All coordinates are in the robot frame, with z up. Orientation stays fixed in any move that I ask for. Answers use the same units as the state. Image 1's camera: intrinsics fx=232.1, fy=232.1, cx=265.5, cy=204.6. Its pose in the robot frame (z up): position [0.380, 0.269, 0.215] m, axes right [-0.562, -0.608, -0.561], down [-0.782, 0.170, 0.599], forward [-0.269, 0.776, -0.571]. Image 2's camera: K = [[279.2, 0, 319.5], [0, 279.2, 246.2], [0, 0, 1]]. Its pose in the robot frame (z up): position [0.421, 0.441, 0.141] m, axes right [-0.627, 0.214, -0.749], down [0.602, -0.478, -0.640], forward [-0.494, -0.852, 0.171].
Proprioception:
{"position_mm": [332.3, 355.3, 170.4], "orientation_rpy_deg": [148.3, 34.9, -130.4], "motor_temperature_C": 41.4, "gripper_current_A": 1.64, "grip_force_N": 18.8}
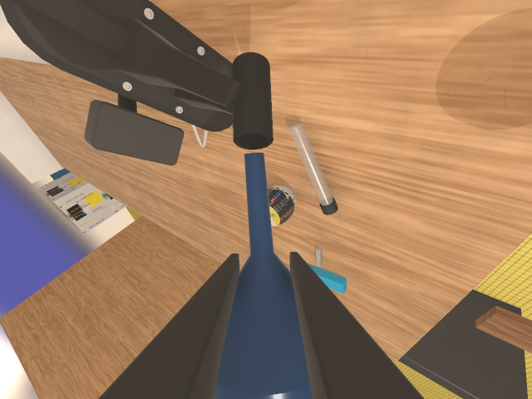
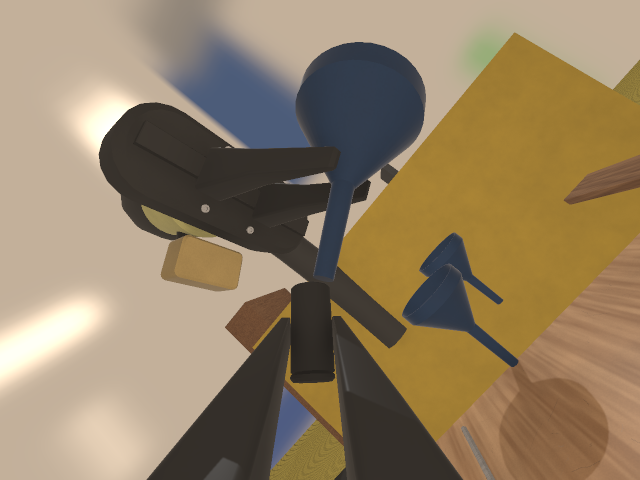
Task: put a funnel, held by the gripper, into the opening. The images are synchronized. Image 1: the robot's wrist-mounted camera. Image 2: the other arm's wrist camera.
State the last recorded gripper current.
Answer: 1.64 A
